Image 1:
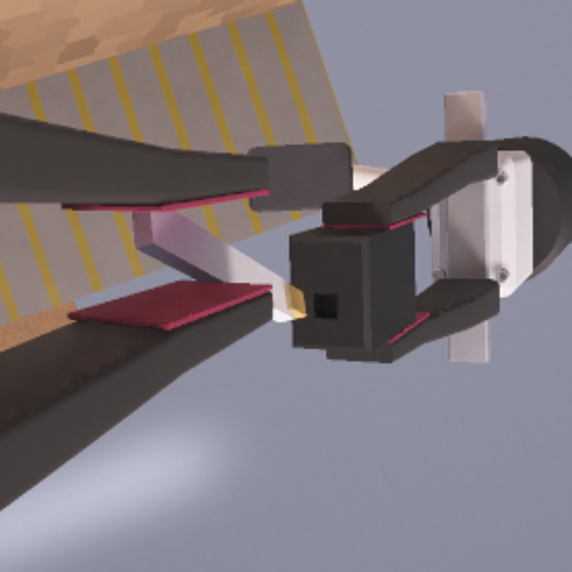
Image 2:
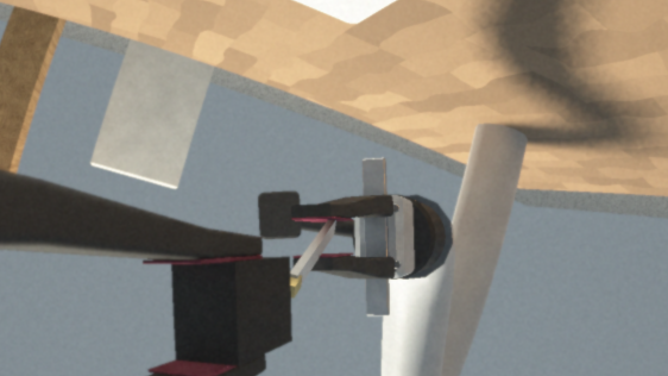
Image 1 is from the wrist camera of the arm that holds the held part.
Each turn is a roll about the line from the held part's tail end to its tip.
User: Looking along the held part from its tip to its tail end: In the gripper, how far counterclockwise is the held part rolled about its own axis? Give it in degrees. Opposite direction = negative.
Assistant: -16
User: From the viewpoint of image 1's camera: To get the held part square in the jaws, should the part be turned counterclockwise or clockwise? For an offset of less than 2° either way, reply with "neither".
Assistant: clockwise
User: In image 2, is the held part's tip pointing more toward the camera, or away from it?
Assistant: toward
